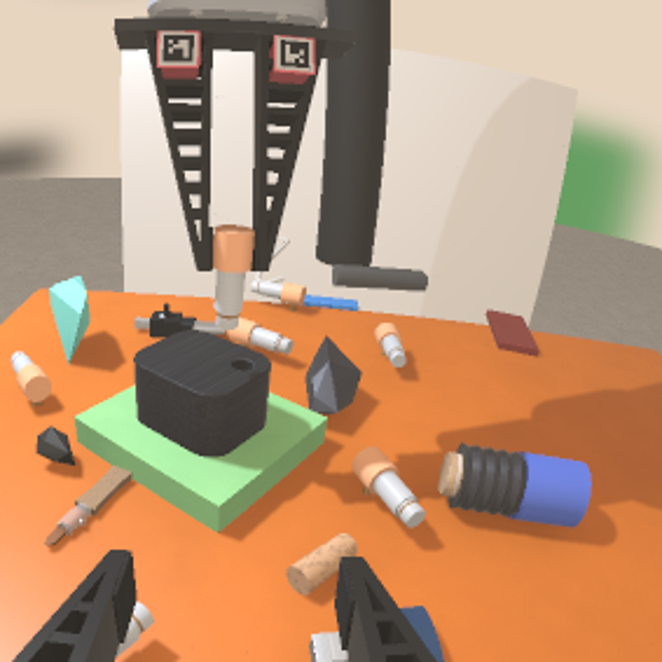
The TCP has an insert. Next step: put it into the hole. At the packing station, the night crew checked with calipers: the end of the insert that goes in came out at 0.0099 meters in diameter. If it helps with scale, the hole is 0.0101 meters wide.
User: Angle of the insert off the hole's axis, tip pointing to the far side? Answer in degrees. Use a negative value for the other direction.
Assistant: -2
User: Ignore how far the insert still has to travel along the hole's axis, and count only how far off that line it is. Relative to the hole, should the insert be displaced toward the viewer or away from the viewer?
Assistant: Away from the viewer
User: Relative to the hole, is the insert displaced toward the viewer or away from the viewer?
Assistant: Toward the viewer
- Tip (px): (227, 325)
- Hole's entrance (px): (242, 364)
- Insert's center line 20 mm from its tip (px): (230, 281)
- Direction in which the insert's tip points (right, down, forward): [-0.08, 0.86, 0.50]
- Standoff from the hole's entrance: 23 mm
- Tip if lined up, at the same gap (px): (245, 319)
